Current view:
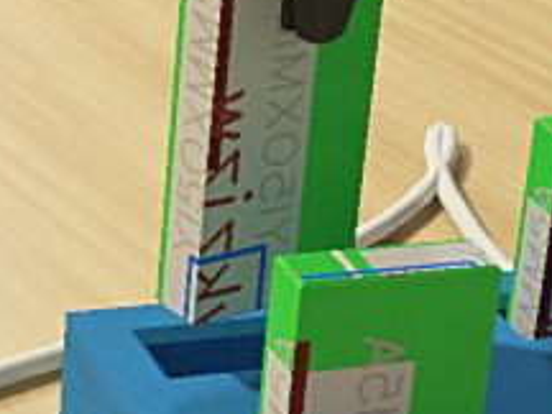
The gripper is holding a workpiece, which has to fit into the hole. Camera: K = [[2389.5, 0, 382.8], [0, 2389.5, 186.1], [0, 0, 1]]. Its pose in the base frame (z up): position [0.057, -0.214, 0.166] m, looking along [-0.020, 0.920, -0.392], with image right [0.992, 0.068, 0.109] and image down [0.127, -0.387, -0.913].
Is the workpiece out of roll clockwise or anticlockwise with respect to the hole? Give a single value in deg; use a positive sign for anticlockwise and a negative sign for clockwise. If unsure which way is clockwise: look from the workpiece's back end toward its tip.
+15

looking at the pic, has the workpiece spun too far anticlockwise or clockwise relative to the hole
anticlockwise

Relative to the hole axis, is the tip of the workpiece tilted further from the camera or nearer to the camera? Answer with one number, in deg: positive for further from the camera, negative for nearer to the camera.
0

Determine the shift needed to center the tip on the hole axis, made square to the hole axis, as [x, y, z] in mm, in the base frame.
[1.3, 1.1, 0.0]

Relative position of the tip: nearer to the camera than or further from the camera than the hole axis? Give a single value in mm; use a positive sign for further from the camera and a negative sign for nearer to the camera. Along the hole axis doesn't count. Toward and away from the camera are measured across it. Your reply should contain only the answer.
-1.0

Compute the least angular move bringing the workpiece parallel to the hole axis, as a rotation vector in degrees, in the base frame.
[0, 0, 0]

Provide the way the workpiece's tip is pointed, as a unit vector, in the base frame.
[0.00, 0.00, -1.00]

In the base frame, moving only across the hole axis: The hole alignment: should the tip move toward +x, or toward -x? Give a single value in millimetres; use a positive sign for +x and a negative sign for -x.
+1.3

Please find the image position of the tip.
[254, 295]

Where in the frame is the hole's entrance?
[260, 342]

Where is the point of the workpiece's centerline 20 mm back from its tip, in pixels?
[268, 149]

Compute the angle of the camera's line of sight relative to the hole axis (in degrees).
63

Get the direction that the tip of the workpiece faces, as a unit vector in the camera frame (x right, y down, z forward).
[-0.11, 0.91, 0.39]

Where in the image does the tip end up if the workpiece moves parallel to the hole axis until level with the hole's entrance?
[249, 345]

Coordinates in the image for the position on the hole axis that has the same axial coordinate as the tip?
[265, 293]
